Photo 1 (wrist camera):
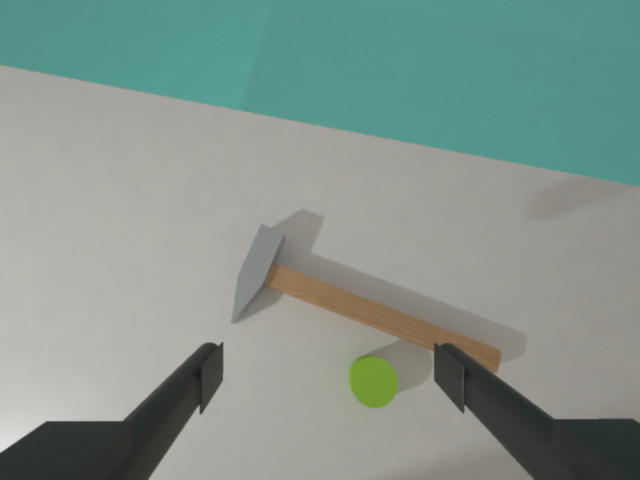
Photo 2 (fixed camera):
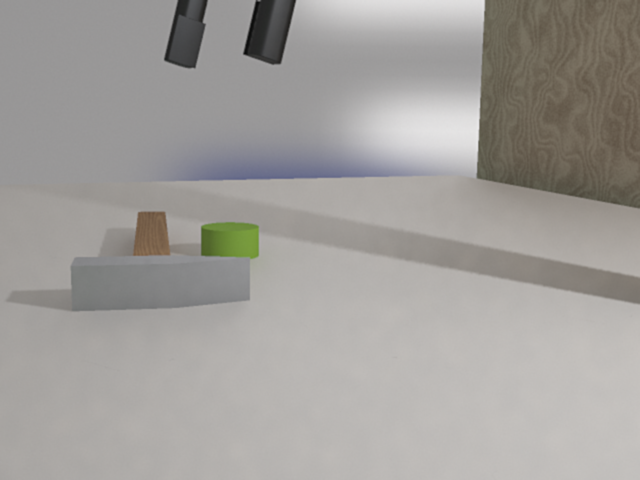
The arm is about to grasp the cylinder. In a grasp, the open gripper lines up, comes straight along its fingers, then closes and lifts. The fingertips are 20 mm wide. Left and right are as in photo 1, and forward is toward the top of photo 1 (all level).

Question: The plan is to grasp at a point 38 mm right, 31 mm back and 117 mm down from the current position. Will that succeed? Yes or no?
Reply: Yes
